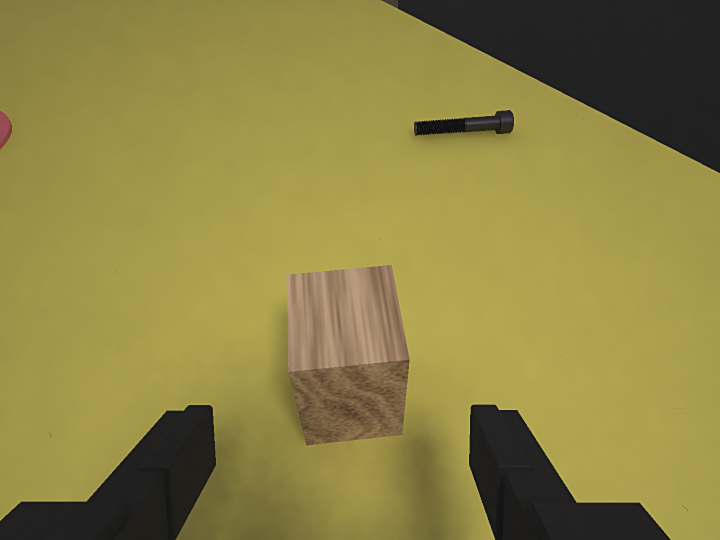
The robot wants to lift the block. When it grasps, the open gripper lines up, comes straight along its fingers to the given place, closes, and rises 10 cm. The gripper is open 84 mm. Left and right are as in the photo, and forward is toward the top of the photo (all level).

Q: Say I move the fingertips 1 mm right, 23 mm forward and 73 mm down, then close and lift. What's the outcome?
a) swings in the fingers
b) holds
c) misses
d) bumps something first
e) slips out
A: c
